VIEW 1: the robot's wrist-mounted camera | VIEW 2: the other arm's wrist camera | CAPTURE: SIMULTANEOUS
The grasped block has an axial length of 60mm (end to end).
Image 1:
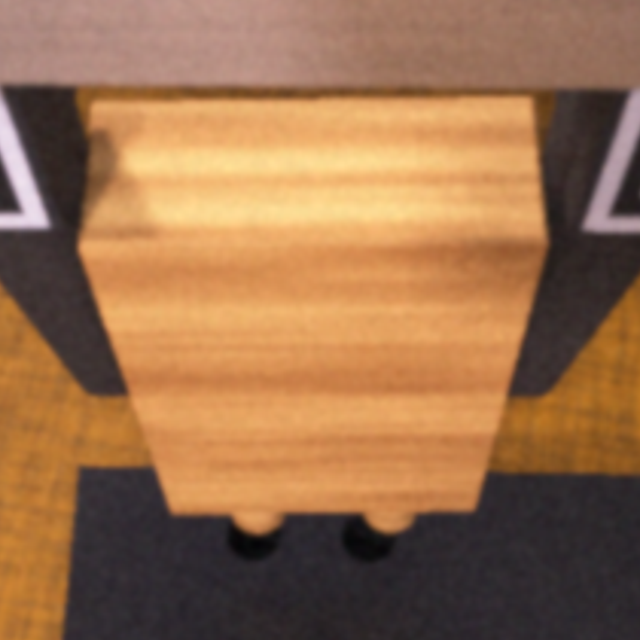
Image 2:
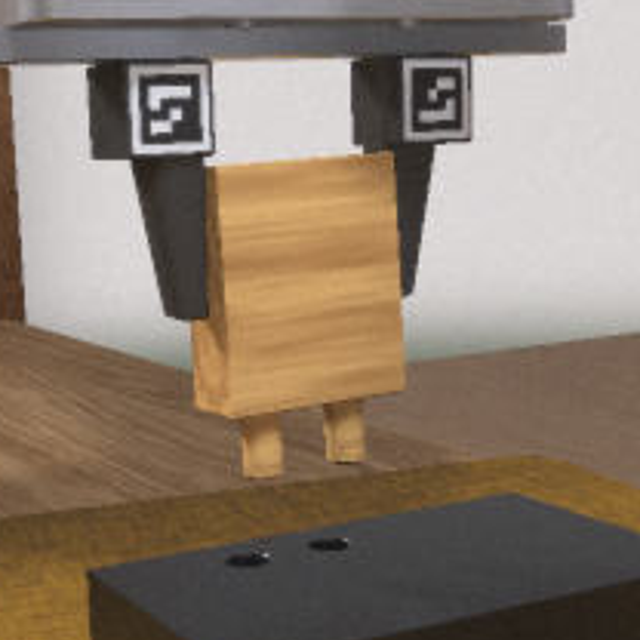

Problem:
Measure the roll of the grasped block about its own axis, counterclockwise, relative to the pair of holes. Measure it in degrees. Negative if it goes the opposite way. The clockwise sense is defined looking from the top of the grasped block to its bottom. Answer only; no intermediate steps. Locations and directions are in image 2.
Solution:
0.9

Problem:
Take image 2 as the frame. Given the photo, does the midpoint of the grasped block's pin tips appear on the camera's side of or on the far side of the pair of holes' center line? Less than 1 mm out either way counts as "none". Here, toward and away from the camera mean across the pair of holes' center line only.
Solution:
Camera's side

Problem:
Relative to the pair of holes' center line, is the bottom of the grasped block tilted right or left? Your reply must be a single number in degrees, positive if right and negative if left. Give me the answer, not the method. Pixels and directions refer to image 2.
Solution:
1.6

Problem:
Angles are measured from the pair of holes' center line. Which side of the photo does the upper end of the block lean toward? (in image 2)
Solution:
The left.

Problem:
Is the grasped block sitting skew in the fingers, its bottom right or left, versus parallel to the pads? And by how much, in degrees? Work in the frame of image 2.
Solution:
1.2° right

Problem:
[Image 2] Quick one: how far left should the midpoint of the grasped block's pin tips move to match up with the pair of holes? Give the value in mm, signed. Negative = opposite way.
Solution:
4

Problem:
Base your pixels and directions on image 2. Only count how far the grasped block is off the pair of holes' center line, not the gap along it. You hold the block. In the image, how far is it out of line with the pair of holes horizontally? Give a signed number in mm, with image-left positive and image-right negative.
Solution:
-4 mm

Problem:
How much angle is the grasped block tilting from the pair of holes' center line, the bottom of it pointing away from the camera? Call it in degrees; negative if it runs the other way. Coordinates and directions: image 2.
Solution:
-0.3
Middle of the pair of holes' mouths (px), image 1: (311, 536)
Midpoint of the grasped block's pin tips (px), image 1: (324, 509)
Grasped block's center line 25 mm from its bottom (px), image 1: (321, 408)
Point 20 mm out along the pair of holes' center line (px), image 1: (310, 475)
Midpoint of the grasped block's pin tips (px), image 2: (306, 468)
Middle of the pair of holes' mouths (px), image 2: (289, 552)
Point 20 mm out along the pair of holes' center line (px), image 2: (285, 454)
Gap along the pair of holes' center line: 18 mm
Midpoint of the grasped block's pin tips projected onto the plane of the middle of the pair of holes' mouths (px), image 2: (309, 555)
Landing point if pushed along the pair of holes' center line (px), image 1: (324, 560)

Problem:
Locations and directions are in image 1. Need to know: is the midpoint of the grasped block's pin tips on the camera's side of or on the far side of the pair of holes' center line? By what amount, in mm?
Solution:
4 mm to the camera's side

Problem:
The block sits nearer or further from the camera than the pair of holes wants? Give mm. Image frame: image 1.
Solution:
Nearer, 4 mm.
